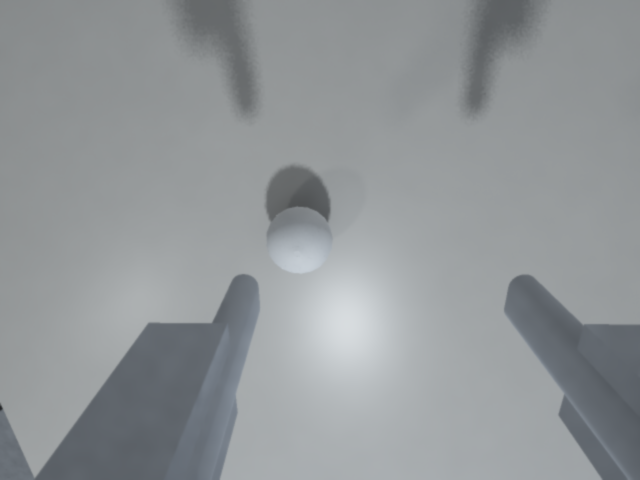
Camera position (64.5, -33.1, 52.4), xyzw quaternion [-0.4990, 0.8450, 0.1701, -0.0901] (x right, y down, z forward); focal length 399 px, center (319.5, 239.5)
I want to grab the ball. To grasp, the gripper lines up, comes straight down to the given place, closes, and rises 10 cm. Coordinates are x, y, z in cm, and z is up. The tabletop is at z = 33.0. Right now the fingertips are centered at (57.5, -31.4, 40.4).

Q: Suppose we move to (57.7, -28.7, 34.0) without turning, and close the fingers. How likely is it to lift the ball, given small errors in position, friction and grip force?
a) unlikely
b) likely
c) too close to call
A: b

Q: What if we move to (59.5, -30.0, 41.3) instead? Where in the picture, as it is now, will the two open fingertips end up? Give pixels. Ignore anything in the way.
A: (184, 279) and (451, 279)

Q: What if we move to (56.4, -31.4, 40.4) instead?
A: (276, 320) and (515, 320)

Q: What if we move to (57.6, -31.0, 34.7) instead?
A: (269, 236) and (446, 236)
